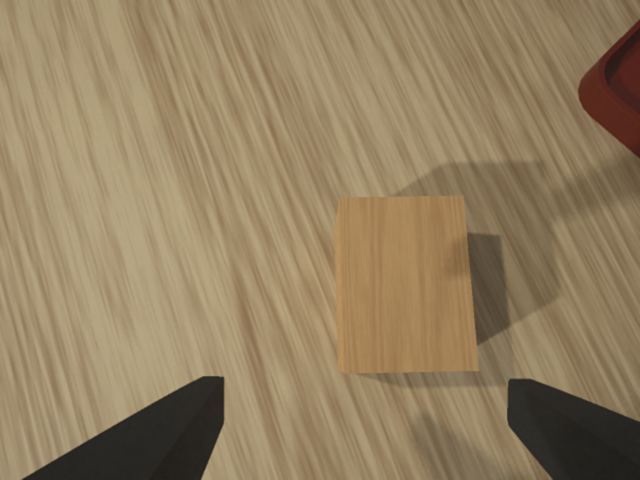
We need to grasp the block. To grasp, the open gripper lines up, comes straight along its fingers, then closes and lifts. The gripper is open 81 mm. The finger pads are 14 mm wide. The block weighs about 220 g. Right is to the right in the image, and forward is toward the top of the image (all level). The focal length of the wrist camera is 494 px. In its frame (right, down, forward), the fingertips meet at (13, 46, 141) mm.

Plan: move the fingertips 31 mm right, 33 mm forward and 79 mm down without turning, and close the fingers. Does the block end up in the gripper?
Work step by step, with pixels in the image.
Open fingertips: (327, 307) and (504, 309)
Their height above the table: 76 mm
Way in: clear.
Between the pads: nothing. They close 6 mm short of it.
Answer: No
